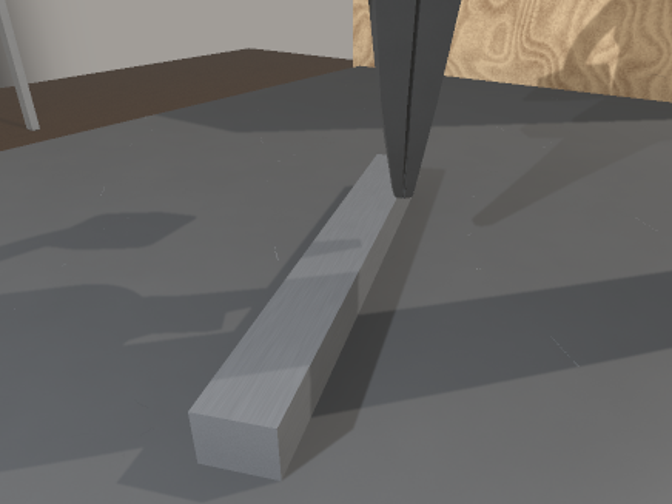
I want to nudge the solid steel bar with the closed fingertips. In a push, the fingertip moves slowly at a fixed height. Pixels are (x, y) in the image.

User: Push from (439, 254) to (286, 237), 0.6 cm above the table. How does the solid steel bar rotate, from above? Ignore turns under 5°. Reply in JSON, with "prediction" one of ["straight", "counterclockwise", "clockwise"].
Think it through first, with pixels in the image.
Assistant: In the image, it goes mostly left.
The center of mass is at (347, 255). Projected to the push's height, it's at (347, 262).
The push's line passes above the center of mass.
Pushing left, above the center of mass, turns it counterclockwise.
Answer: {"prediction": "counterclockwise"}
